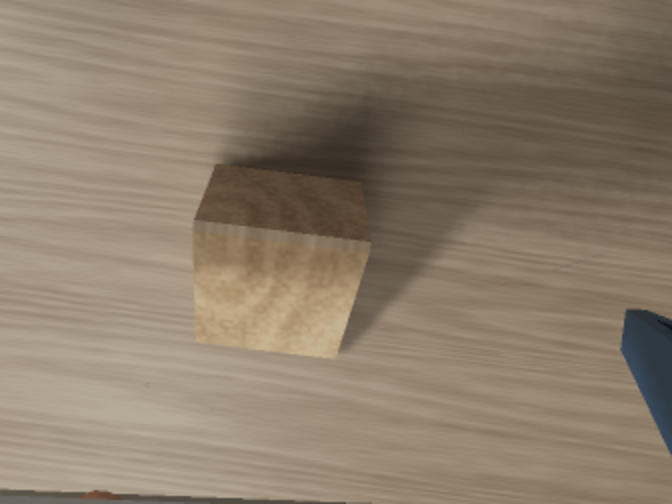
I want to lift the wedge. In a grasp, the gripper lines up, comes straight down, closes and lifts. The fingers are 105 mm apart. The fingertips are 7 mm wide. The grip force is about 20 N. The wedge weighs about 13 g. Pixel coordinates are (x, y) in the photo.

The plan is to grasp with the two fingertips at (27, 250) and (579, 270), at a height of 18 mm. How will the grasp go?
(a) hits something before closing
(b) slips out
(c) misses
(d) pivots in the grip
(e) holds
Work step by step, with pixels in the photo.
Way in: clear.
The fingers overlap it by 10 mm from their tips.
Width at the pads: 31 mm
Once gripped, the pads press on it about 5° from head-on.
Weight: about 13 g
Center of mass: (277, 258), 3 mm horizontally from the middle of where it's gripped
The pads can hold that.
Answer: e
